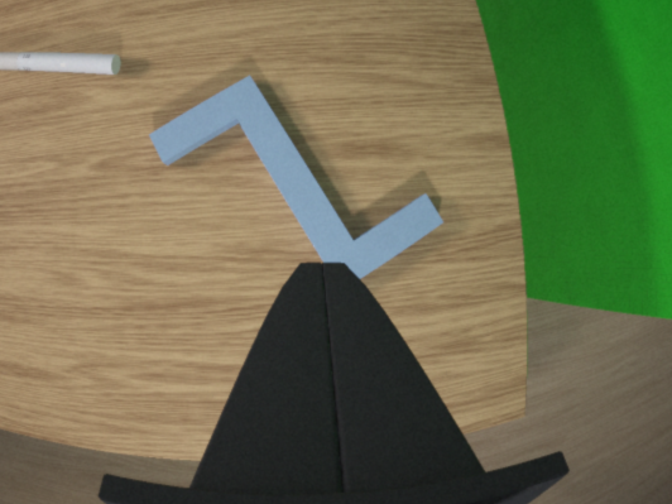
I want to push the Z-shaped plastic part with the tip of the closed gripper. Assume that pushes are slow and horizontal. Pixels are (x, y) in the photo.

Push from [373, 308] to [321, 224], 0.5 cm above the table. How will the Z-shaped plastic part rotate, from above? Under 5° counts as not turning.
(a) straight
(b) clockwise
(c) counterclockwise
a
